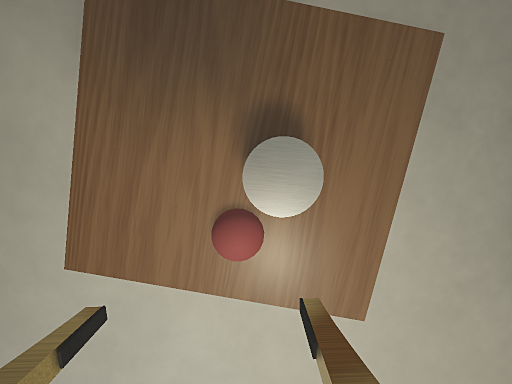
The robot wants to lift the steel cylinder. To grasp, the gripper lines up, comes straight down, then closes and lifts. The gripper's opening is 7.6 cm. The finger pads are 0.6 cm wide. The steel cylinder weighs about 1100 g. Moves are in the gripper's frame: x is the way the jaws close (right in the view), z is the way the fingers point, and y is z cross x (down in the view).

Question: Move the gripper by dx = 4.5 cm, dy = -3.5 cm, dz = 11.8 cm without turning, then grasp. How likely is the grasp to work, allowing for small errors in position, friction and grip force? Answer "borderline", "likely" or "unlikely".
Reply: likely

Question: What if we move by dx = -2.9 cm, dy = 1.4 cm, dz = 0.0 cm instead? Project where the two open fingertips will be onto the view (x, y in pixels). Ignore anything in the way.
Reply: (39, 347) and (226, 339)

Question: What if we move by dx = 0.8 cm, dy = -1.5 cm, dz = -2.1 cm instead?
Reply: (84, 310) and (338, 301)
